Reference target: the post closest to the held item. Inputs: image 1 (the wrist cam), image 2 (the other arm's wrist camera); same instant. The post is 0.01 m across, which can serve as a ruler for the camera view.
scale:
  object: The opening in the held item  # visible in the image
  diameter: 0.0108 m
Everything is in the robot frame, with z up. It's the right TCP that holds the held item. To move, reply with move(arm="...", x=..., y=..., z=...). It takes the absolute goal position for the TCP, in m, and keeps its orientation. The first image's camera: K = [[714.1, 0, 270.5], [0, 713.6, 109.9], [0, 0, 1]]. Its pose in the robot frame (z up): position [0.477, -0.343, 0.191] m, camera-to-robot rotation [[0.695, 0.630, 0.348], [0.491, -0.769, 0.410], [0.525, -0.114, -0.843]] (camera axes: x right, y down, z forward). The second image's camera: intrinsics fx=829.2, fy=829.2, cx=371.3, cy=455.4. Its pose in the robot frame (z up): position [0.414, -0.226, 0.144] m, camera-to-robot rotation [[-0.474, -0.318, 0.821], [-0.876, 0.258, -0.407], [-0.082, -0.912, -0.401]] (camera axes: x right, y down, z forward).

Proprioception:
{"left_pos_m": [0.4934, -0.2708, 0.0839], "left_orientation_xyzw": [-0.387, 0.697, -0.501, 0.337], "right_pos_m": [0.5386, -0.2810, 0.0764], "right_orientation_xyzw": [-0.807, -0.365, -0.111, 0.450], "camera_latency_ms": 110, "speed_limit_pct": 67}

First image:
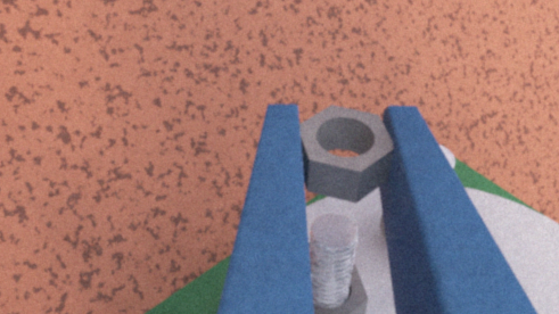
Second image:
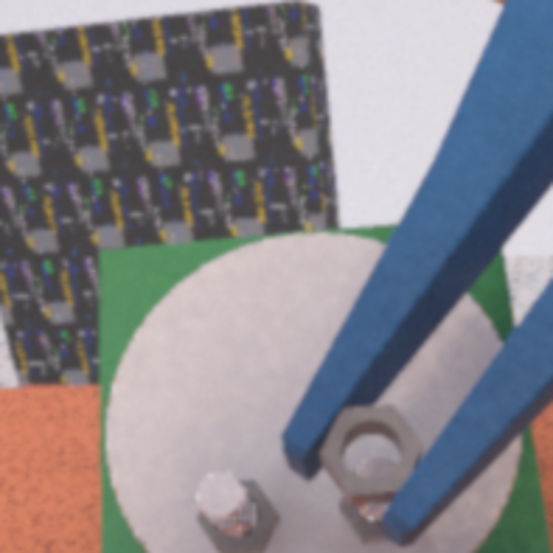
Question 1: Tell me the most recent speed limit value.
67%

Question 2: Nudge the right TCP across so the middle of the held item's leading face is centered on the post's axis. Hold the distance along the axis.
move(arm="right", x=0.5386, y=-0.2824, z=0.0771)
